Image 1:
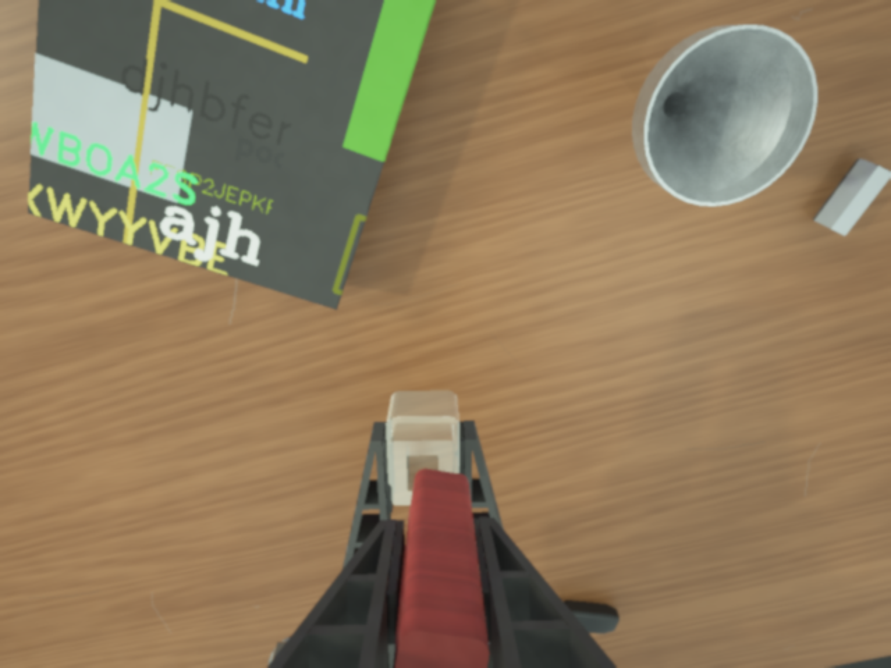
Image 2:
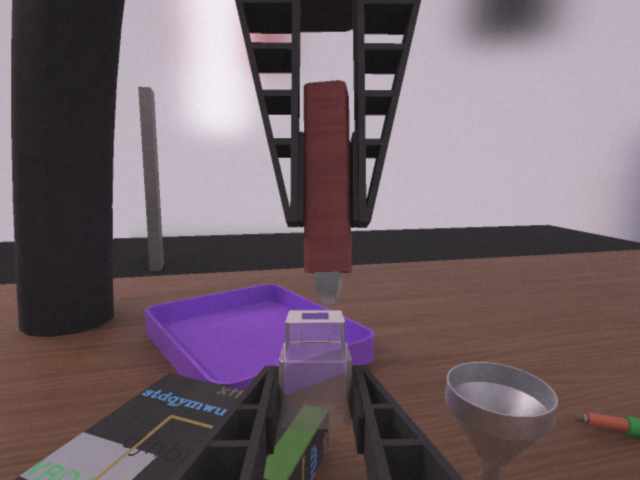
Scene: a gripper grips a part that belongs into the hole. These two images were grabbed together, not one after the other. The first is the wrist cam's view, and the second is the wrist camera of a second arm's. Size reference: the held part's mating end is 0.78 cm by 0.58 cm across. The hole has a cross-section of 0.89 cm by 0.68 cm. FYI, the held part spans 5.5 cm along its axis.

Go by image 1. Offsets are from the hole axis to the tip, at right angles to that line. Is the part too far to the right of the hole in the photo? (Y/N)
Y

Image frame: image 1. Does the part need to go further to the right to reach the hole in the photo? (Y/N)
N

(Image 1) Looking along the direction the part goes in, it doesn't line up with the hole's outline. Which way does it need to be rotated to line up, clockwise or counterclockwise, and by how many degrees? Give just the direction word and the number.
counterclockwise 10

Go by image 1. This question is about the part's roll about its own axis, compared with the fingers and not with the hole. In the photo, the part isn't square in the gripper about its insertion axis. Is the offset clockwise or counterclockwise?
Clockwise

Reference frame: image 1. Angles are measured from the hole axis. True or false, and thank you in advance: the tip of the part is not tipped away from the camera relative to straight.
False

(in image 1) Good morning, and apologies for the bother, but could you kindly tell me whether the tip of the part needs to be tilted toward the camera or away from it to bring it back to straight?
Toward

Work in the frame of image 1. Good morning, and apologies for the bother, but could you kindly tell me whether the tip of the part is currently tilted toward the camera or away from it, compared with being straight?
Away
